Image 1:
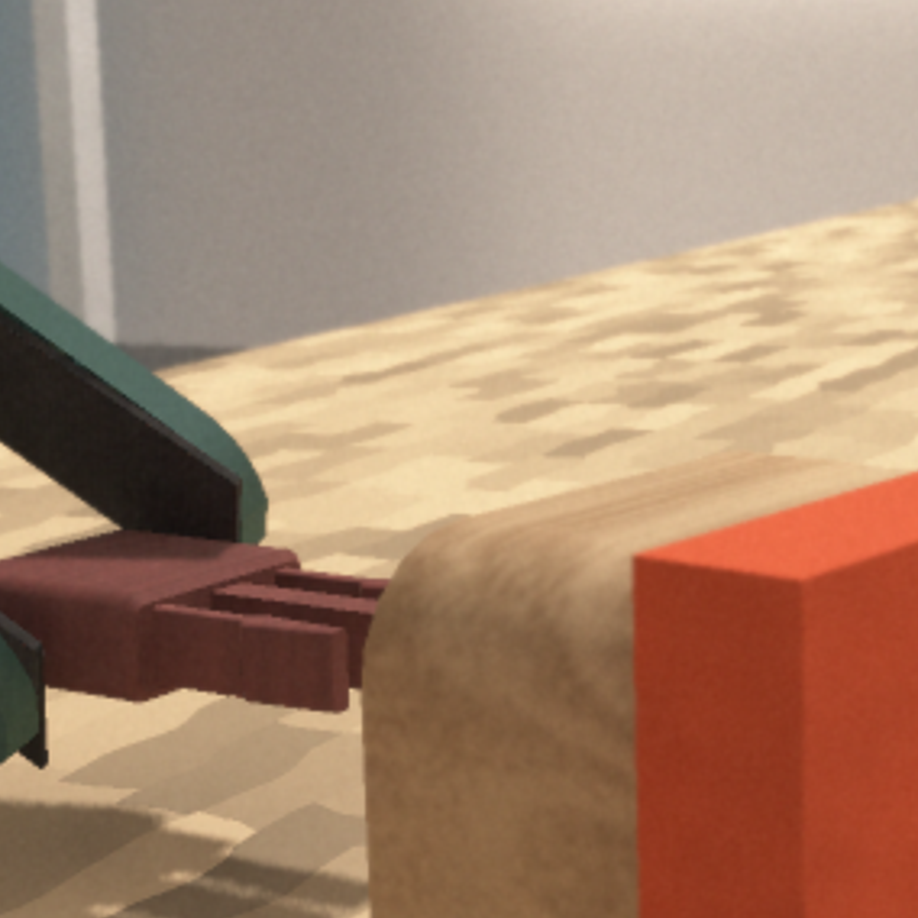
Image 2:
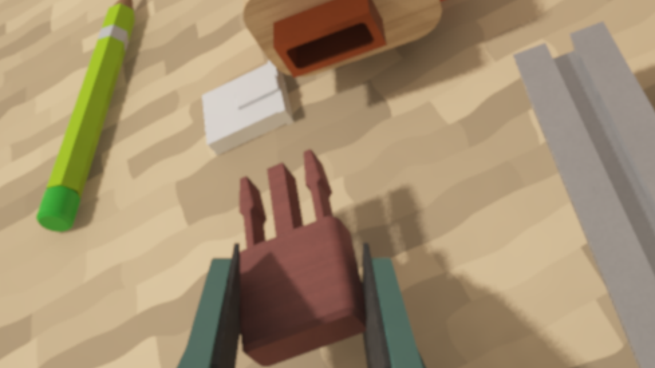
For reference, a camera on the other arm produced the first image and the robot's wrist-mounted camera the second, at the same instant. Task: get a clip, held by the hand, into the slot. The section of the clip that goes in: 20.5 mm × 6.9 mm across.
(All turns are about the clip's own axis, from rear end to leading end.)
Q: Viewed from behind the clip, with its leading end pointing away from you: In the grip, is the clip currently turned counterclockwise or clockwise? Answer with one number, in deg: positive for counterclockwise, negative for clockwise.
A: 26

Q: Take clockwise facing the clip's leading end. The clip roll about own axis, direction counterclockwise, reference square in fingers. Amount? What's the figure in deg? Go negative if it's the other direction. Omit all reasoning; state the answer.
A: -26

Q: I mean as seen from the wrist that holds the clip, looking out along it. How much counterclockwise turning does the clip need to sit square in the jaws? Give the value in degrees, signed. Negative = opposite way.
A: -26

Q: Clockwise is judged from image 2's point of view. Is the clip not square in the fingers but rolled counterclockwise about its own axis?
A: yes
